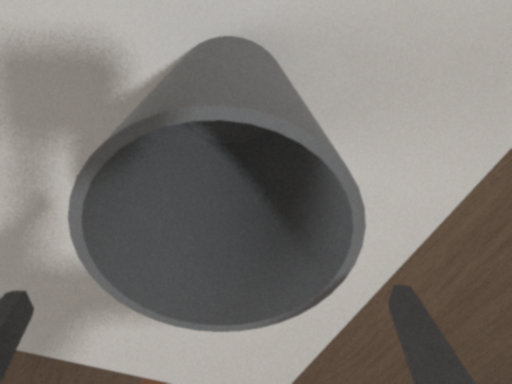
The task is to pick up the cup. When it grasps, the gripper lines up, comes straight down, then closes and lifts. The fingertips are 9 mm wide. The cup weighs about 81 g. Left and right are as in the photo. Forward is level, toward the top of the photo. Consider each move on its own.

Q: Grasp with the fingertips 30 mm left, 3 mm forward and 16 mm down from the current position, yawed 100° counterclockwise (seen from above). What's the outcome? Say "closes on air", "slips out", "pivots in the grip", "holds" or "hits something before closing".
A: slips out

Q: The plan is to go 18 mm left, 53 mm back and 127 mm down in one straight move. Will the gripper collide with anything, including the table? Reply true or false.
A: true

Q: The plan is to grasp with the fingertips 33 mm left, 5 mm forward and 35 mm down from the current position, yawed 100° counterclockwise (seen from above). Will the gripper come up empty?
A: Yes.

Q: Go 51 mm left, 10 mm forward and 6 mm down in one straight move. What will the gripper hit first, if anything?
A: Nothing

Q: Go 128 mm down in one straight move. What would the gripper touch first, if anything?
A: The cup

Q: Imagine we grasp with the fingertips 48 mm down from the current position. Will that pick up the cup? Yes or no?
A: Yes

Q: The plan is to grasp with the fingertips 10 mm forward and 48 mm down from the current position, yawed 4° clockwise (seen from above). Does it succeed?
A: Yes.

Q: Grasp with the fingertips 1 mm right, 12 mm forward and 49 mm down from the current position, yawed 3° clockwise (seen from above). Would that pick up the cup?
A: Yes.
